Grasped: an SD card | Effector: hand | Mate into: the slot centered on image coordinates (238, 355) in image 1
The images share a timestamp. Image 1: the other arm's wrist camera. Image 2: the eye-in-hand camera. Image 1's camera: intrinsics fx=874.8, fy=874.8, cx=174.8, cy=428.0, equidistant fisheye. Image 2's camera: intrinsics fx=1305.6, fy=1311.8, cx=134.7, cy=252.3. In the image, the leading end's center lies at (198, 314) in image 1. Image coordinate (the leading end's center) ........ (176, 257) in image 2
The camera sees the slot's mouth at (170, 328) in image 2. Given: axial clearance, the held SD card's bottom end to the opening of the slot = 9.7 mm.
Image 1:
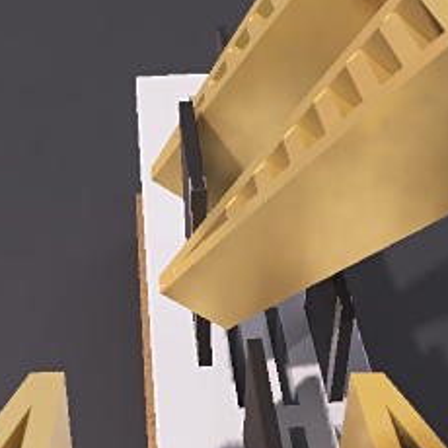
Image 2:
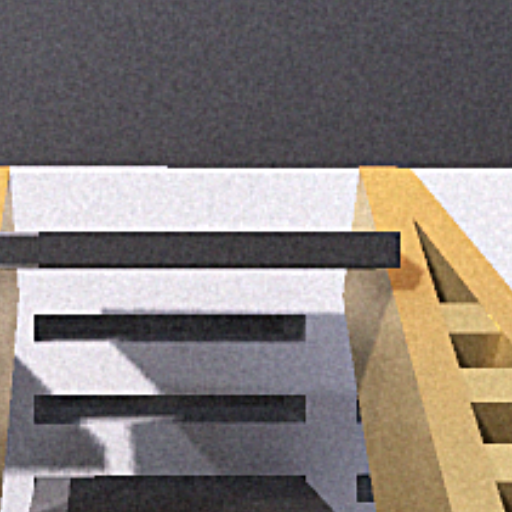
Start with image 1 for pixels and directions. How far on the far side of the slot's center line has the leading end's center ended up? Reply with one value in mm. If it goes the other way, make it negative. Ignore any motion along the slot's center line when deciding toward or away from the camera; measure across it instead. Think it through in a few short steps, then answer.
Leading end at (198, 314), slot at (238, 355)
Gap along the axis ≈ 9.7 mm
Pushed straight in, it lands at (199, 358)
Its miss has a component of 2.9 px towards the camera
Scale that way ≈ 4.06 px/mm
Offset = 2.9 / 4.06 = 0.7 mm
Final answer: -0.7
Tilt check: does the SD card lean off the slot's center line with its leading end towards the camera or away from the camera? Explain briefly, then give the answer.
If it were straight, the SD card would be seen about 50° from end-on
It's seen about 48° from end-on
Its tail end leans 50 - 48 = 2° towards the camera, so its leading end points away from the camera
Final answer: away
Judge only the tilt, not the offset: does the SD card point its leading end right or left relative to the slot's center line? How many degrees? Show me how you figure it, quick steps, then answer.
Leading end at (198, 314)
30 mm back along its center line: (192, 153)
If it were straight, that would be at (195, 149)
The difference has a component of 3.5 px left
At about 7.26 px/mm, that's 3.5 / 7.26 = 0.5 mm
Its tail end leans asin(0.5 / 30) = 1° that way, so its leading end points right
Final answer: 1° right
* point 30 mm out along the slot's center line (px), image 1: (241, 205)
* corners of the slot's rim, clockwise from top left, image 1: (223, 309), (237, 309), (254, 407), (238, 408)
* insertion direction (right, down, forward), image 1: [0.03, 0.67, 0.74]
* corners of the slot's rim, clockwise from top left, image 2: (34, 314), (305, 314), (305, 342), (34, 342)
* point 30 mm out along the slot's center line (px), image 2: (196, 356)
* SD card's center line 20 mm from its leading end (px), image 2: (185, 253)
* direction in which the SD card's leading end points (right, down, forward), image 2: [0.00, 0.02, 1.00]
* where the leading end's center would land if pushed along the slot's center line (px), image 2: (169, 256)
